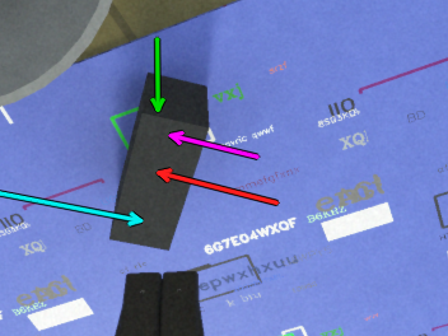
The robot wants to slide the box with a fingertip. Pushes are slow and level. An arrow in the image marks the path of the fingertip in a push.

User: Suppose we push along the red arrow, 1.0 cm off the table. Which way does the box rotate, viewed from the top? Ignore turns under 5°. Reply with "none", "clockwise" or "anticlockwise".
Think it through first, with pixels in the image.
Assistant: The push goes from [276, 202] to [159, 172].
In the image, it goes mostly left.
The center of mass is at [158, 162]. Projected to the push's height, it's at [159, 153].
The push's line passes below the center of mass.
Pushing left, below the center of mass, turns it clockwise.
Answer: clockwise
